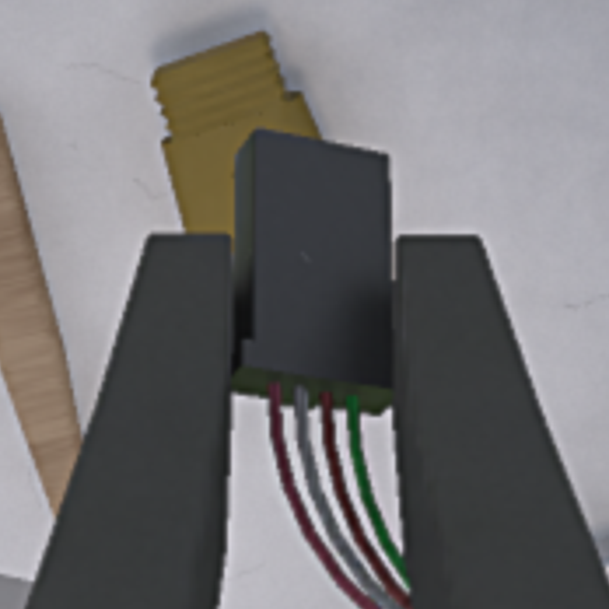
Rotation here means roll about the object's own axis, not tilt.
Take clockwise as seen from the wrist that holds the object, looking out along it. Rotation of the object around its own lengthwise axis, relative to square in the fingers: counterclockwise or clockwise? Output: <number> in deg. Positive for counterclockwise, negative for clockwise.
-21

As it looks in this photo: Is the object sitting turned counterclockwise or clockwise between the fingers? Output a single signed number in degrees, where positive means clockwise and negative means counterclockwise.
21

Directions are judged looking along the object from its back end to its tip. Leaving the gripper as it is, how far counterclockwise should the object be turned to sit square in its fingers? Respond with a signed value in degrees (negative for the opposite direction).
21
